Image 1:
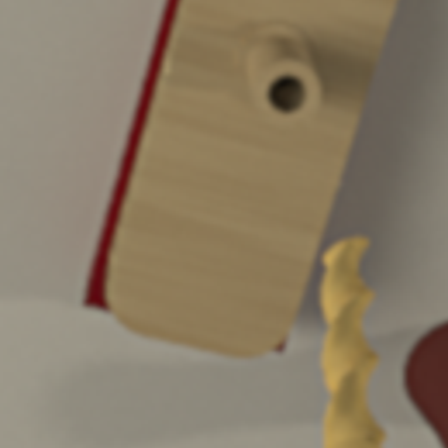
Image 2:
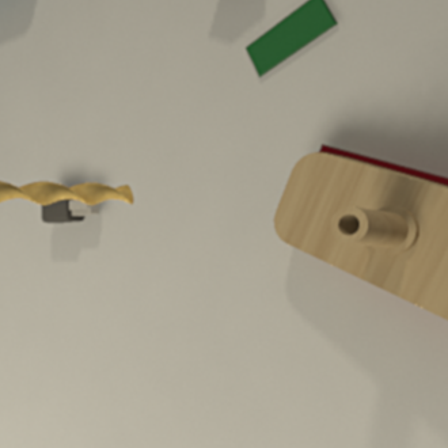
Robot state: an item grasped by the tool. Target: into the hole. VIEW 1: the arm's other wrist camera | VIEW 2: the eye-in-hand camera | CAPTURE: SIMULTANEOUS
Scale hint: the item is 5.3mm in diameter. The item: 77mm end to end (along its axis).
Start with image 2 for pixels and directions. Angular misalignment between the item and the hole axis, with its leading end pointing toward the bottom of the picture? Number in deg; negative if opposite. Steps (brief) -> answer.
Leading end at [129, 194]
30 mm back along its center line: [24, 193]
If it were straight, that would be at [20, 179]
The difference has a component of 12.7 px toward the bottom of the picture
At about 4.6 px/mm, that's 12.7 / 4.6 = 2.8 mm
Its back end leans asin(2.8 / 30) = 5° that way, so its leading end points toward the top of the picture
So: -5
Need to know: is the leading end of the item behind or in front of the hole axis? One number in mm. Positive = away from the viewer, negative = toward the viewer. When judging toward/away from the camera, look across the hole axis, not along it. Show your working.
Image 2: leading end at [129, 194], hole at [348, 224]
Image 1: leading end at [346, 250], hole at [287, 94]
Let g be the gap along the axis, d the offset away from image 2's camera, and s the offset downward in image 2
s ≈ -0.1 mm
In image 2 it looks 45.1 mm out along the axis: 0.53 g + 0.85 d = 45.1
In image 1 it looks 17.9 mm out along the axis: 0.25 g - 0.91 d - 0.33 s = 17.9
Solving: g = 80.9 mm, d = 2.6 mm
So: 2.6
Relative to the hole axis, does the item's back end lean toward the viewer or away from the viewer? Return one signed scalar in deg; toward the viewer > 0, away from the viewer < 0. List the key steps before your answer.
Leading end at [129, 194]
30 mm back along its center line: [24, 193]
If it were straight, that would be at [20, 179]
The difference has a component of 4.7 px toward the viewer
At about 2.18 px/mm, that's 4.7 / 2.18 = 2.2 mm
Its back end leans asin(2.2 / 30) = 4° that way, so its leading end points away from the viewer
So: 4
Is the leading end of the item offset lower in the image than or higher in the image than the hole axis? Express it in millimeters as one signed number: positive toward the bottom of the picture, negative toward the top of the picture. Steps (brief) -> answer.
Leading end at [129, 194], hole at [348, 224]
Gap along the axis ≈ 80.8 mm
Pushed straight in, it lands at [340, 223]
Its miss has a component of 0.3 px toward the top of the picture
Scale that way ≈ 3.33 px/mm
Offset = 0.3 / 3.33 = 0.1 mm
So: -0.1
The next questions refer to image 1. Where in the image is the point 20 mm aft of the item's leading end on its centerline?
[350, 335]
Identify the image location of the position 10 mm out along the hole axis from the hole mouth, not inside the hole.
[292, 109]
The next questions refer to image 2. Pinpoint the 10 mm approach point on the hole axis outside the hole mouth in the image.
[327, 221]
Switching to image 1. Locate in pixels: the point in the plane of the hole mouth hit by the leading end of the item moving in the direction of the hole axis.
[288, 79]
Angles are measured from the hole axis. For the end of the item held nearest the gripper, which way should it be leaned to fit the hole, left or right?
right
